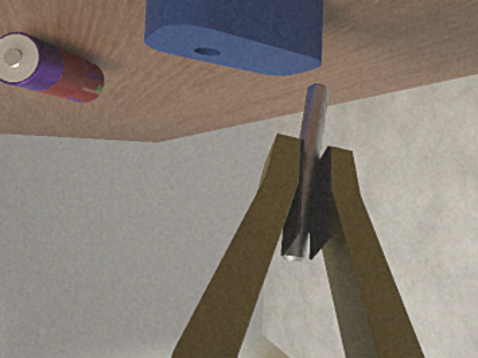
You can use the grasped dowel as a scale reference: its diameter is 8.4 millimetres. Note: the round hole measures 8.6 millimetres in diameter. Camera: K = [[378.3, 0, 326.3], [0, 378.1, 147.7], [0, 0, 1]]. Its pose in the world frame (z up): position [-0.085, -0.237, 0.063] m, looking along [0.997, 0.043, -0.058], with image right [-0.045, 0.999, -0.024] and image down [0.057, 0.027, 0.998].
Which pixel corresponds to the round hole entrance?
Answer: [207, 51]
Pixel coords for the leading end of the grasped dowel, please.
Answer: [318, 87]
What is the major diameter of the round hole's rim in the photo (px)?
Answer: 27
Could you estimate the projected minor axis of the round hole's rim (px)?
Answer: 7
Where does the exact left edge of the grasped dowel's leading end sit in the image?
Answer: [311, 85]
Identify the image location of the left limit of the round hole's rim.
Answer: [194, 50]
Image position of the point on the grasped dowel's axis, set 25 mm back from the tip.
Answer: [309, 149]
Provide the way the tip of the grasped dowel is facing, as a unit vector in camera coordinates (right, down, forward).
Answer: [0.13, -0.94, 0.31]
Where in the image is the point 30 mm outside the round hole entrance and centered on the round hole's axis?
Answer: [203, 140]
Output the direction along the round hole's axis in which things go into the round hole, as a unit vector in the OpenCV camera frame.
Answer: [0.02, -1.00, 0.06]
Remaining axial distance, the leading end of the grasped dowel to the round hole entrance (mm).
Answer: 8 mm
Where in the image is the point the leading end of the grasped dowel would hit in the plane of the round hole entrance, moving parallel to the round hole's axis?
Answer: [319, 66]
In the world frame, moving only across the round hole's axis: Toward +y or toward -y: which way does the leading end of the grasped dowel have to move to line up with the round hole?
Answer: -y
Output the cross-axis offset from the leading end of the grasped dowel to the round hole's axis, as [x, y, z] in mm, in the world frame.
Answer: [-13.1, -38.2, 0.0]
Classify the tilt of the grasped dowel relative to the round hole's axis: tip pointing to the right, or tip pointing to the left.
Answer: right
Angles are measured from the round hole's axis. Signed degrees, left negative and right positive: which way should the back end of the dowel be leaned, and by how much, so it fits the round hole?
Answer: +8°
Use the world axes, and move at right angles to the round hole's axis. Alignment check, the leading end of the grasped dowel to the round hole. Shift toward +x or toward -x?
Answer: -x
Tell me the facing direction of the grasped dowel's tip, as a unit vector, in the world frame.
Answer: [0.25, 0.12, -0.96]
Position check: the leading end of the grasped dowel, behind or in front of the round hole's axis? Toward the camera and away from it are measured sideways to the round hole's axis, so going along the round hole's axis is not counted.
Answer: behind
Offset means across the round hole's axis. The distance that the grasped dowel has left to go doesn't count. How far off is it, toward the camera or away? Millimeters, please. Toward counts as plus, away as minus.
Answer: -8 mm
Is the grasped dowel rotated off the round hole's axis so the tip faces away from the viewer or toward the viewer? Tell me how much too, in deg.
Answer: 14° away
